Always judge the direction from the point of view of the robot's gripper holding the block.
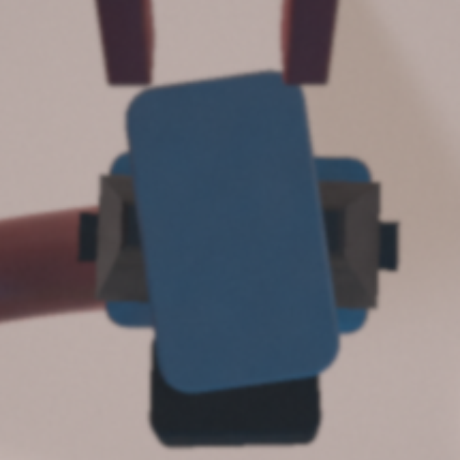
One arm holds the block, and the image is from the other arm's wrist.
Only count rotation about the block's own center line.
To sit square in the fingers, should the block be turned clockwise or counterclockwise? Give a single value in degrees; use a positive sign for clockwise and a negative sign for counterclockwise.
-10
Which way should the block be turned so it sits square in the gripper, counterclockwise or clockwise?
Counterclockwise
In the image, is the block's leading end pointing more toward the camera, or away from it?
Toward
